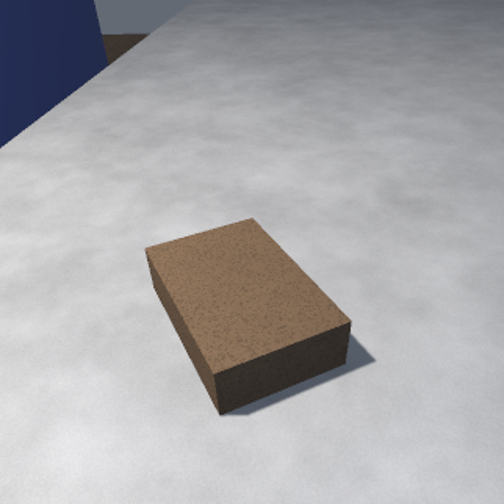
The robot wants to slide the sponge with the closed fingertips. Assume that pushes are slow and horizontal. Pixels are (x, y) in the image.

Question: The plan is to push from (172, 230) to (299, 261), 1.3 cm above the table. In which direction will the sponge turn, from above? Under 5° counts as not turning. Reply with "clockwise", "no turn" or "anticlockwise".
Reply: clockwise
